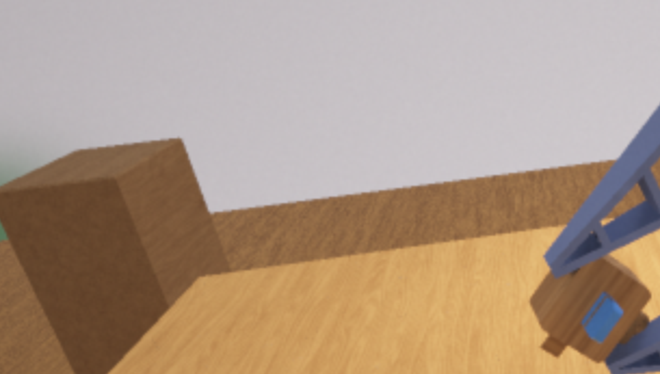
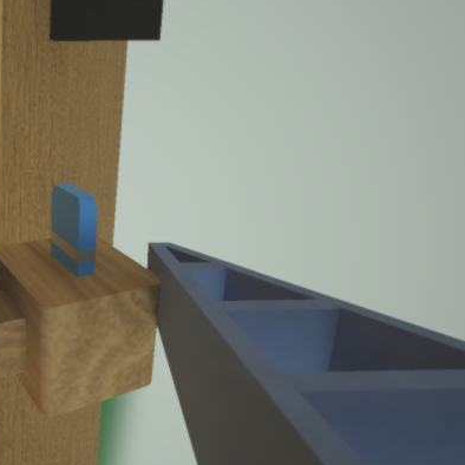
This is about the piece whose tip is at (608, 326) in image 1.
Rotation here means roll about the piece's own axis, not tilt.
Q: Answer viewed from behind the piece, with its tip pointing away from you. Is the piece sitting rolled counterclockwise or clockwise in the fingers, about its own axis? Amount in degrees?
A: Clockwise, 26°
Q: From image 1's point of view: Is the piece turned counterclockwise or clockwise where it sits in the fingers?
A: Counterclockwise
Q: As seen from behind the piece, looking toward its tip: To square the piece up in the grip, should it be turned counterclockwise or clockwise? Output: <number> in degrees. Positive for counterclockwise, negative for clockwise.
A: 26
